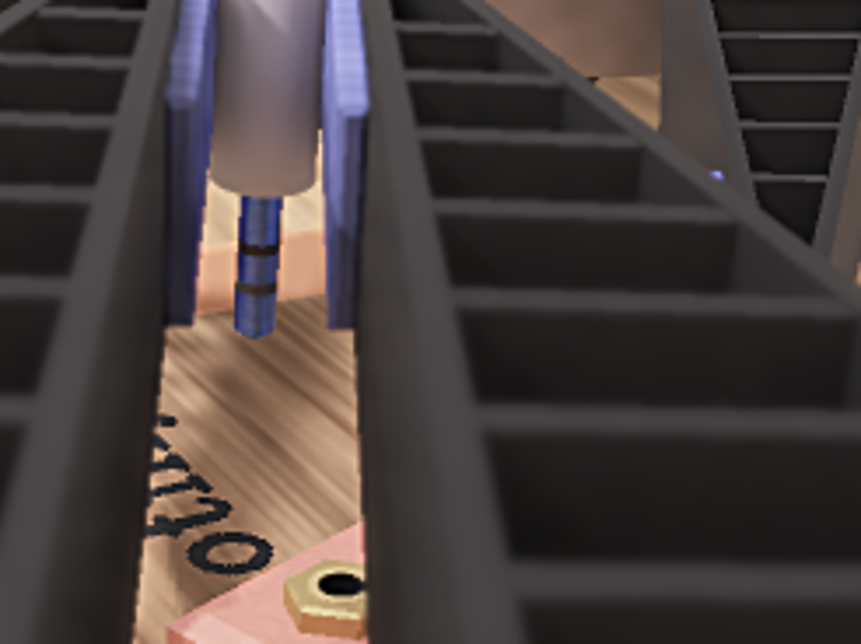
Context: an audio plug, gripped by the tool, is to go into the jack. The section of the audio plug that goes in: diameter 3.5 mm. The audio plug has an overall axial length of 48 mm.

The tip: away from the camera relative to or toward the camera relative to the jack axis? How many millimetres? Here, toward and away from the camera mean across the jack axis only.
Away, 2 mm
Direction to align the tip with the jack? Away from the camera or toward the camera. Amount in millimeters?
Toward, 2 mm
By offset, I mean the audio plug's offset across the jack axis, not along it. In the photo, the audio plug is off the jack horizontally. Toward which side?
The left side
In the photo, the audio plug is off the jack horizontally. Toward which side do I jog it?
The right side
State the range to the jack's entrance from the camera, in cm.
17.0 cm
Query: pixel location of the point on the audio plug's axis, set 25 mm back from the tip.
[269, 47]
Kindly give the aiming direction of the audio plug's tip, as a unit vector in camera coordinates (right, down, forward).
[-0.10, 0.92, 0.39]
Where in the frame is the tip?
[254, 332]
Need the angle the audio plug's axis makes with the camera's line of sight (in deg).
63°
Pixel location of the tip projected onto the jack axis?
[352, 343]
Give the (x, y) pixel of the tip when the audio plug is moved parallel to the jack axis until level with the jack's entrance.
[247, 573]
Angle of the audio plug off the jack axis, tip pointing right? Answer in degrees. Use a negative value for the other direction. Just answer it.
-1
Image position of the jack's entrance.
[341, 585]
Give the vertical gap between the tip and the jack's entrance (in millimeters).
23 mm
